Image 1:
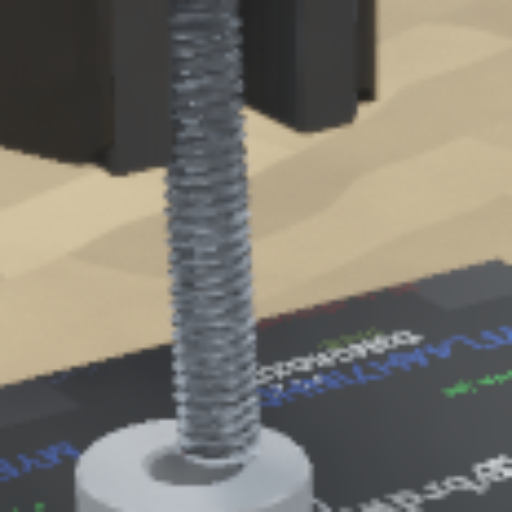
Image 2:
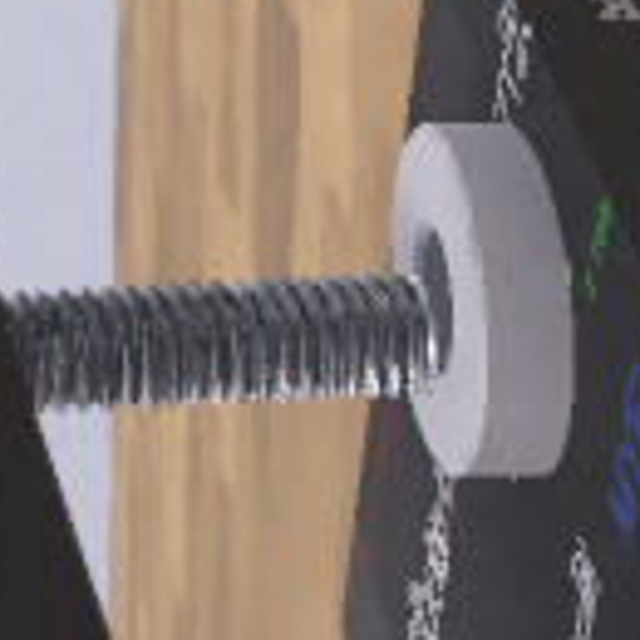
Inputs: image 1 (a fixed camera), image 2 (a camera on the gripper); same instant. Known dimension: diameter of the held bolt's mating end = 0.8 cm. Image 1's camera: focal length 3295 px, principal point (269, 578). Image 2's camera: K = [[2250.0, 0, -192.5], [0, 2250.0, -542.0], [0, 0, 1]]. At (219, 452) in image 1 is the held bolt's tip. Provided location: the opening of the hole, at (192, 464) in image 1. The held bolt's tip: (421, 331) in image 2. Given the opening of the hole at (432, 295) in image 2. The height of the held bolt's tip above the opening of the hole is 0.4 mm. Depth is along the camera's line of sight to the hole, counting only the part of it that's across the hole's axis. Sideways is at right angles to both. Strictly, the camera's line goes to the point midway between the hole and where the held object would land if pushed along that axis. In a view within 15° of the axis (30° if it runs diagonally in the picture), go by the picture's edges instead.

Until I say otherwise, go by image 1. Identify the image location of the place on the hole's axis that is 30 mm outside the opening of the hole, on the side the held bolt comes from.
(186, 156)
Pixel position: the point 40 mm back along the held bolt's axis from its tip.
(197, 29)
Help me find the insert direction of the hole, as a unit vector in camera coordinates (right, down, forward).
[0.01, 0.89, 0.46]
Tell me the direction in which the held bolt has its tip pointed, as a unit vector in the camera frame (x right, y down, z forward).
[0.04, 0.92, 0.40]
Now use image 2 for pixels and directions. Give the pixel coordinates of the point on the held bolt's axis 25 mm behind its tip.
(49, 351)
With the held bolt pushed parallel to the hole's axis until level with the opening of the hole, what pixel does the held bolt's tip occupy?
(427, 331)
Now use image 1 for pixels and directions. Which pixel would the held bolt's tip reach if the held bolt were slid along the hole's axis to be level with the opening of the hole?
(219, 456)
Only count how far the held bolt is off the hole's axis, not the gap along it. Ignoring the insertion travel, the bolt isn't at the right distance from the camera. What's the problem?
It's too far from the camera.
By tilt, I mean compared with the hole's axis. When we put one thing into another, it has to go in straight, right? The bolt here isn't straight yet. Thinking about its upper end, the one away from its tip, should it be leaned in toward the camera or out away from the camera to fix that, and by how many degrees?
In toward the camera, 3.5 degrees.
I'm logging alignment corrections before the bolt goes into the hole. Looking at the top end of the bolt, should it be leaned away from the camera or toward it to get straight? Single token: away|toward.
toward
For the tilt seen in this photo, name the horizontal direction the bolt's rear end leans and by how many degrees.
Left, 1.9°
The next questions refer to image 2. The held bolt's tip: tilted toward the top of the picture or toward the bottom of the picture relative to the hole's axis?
up
